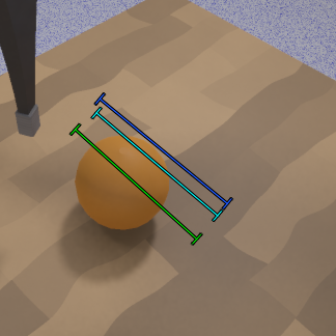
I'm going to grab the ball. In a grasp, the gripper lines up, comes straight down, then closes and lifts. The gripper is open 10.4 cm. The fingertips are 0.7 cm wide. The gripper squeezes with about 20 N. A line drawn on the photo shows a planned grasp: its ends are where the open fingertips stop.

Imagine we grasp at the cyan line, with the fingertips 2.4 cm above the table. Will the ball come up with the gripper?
No.
